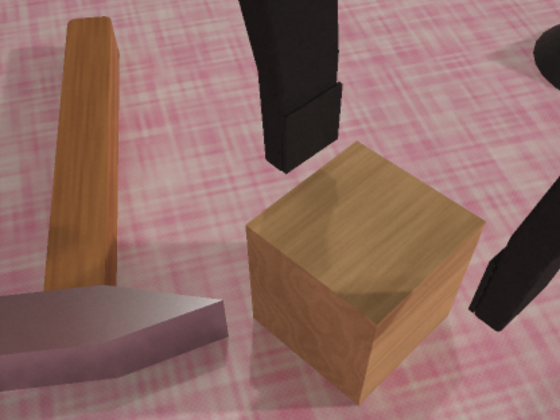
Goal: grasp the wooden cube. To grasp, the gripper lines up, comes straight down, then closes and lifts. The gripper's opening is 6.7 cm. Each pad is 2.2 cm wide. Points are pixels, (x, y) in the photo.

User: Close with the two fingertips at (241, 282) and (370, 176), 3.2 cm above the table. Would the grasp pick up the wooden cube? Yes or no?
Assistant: Yes
